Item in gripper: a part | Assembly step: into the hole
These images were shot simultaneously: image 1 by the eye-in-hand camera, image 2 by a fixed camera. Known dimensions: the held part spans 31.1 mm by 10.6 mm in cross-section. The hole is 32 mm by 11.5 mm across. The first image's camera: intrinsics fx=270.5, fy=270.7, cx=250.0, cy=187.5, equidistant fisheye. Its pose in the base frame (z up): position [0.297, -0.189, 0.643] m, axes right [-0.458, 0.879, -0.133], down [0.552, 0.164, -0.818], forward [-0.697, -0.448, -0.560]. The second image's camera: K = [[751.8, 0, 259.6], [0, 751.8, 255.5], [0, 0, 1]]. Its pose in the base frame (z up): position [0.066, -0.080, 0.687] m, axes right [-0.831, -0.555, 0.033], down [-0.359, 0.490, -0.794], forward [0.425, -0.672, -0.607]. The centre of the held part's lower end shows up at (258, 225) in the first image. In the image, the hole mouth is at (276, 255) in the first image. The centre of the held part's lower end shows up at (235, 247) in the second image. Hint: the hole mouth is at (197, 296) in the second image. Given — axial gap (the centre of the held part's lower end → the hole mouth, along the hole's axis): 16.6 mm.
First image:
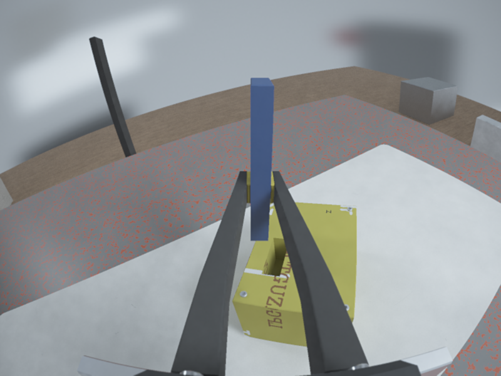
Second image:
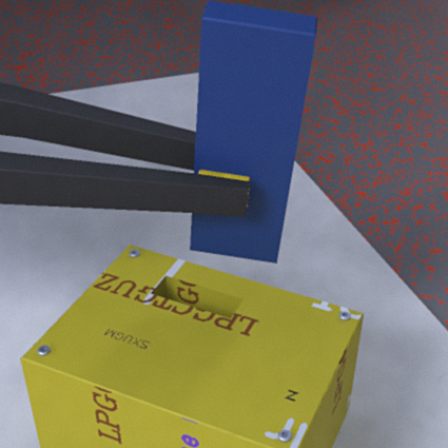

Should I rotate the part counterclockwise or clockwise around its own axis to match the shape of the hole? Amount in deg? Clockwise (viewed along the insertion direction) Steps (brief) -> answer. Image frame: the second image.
Across its tip, its midline runs from (193, 241) to (276, 253)
Matched to the hole, that would run from (197, 233) to (273, 262)
So it's rolled about 17° counterclockwise
Answer: clockwise, 17°
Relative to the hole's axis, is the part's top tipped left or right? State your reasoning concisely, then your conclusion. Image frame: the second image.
Tip at (235, 247)
50 mm back along its center line: (247, 134)
If it were straight, that would be at (237, 121)
The difference has a component of 10.0 px right
At about 3.18 px/mm, that's 10.0 / 3.18 = 3.1 mm
Its top leans asin(3.1 / 50) = 4° that way, so its tip points left
Answer: right
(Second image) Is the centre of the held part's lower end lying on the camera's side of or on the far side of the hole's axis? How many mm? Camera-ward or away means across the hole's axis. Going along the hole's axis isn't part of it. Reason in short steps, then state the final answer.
The second image: tip at (235, 247), hole at (197, 296)
The first image: tip at (258, 225), hole at (276, 255)
Let g be the gap along the axis, d the offset away from the second image's camera, and s the offset to the right in the second image
s ≈ 13.8 mm
In the second image it looks 17.1 mm out along the axis: 0.76 g + 0.65 d - 0.02 s = 17.1
In the first image it looks -9.2 mm across the axis (right is positive): -0.99 d - 0.15 s = -9.2
Solving: g = 16.7 mm, d = 7.2 mm
Answer: far side, 7.2 mm
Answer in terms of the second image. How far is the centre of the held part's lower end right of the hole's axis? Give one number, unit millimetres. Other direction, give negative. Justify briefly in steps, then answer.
Tip at (235, 247), hole at (197, 296)
Gap along the axis ≈ 16.6 mm
Pushed straight in, it lands at (234, 283)
Its miss has a component of 37.6 px right
Scale that way ≈ 2.73 px/mm
Offset = 37.6 / 2.73 = 13.8 mm
Answer: 13.8
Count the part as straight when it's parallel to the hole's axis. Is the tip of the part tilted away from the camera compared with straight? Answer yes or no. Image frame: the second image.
yes
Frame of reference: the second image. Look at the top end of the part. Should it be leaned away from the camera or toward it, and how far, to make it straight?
Away from the camera, 8 degrees
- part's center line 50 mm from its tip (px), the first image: (260, 152)
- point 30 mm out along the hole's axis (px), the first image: (272, 221)
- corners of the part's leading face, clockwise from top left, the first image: (251, 212), (265, 212), (267, 240), (251, 241)
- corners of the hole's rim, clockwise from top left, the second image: (165, 275), (243, 299), (230, 318), (150, 293)
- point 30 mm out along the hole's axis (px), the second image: (195, 228)
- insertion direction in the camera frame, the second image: [-0.03, 0.79, 0.61]
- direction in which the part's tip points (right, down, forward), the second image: [-0.10, 0.70, 0.71]
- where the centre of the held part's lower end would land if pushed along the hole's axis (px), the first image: (261, 243)
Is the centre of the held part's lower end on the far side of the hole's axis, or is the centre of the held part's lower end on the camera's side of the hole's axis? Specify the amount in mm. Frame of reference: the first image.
far side, 12.9 mm
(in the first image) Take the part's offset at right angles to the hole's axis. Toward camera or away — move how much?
12.9 mm toward the camera.
